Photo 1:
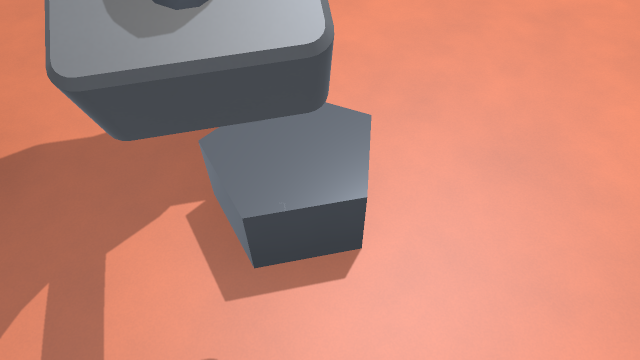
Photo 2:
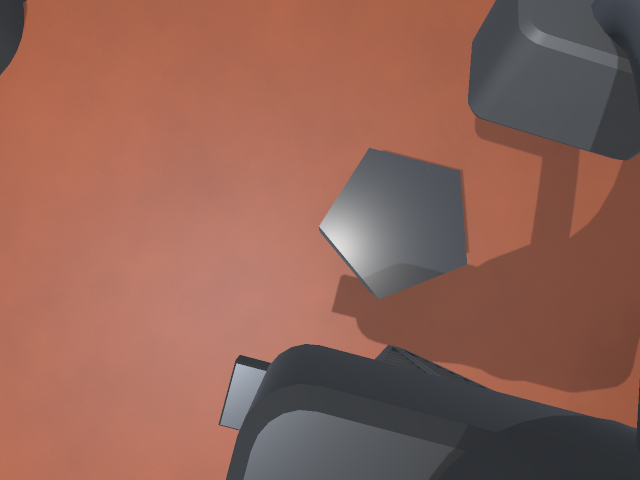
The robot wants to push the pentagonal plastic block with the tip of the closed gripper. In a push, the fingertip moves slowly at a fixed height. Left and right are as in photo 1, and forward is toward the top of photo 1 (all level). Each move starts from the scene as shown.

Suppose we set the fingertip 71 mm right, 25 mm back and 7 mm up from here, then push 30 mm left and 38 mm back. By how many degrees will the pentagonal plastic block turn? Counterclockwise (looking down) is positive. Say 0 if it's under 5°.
-28

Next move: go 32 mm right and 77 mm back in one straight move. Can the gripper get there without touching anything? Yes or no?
No

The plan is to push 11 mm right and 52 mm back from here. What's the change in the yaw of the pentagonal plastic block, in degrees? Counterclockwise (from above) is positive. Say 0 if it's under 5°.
13

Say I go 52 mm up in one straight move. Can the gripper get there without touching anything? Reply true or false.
true

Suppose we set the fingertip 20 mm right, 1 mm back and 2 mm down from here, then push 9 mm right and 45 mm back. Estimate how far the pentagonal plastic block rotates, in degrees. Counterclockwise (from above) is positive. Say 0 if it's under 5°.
0
